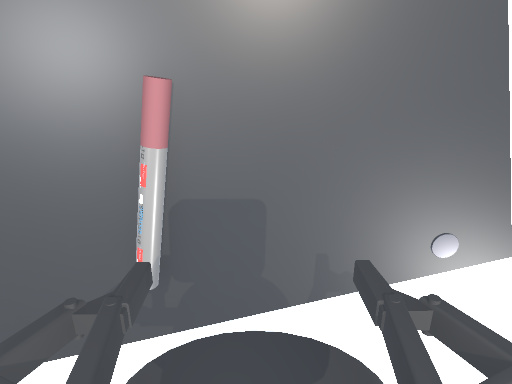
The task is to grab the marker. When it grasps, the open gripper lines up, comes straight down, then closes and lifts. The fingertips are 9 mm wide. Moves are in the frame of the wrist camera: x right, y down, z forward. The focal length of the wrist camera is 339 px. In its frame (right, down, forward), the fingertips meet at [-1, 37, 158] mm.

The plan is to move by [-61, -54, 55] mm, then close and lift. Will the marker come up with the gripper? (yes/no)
yes

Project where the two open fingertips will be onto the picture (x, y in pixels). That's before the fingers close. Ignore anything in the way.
[81, 165] and [231, 164]

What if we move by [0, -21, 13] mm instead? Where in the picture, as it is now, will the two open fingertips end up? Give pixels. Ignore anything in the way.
[160, 225] and [346, 223]

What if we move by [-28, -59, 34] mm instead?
[121, 153] and [287, 152]

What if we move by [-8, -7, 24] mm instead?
[150, 248] and [325, 247]

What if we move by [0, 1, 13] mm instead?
[159, 268] and [346, 266]
